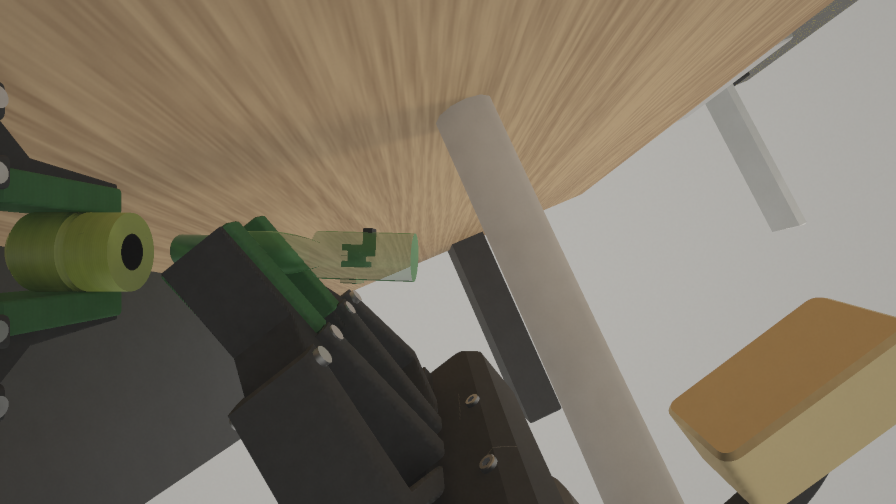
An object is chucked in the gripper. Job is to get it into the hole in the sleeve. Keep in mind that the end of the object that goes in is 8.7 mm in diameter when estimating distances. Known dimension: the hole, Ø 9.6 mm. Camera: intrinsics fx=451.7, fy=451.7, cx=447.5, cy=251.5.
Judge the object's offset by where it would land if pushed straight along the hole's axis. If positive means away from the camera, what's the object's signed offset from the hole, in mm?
+3 mm

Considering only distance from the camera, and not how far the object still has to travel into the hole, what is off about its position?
It is too far from the camera

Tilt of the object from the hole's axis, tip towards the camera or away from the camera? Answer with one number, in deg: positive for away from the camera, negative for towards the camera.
11

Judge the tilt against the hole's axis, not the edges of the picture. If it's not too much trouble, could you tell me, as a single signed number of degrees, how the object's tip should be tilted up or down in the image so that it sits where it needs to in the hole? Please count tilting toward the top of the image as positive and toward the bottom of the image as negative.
-2°

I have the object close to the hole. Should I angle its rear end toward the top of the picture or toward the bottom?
Top
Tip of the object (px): [180, 250]
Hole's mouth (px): [132, 252]
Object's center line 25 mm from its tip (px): [269, 253]
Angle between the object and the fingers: 52°
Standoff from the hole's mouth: 10 mm
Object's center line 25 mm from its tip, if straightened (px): [275, 250]
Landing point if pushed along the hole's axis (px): [139, 250]
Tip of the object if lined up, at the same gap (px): [174, 252]
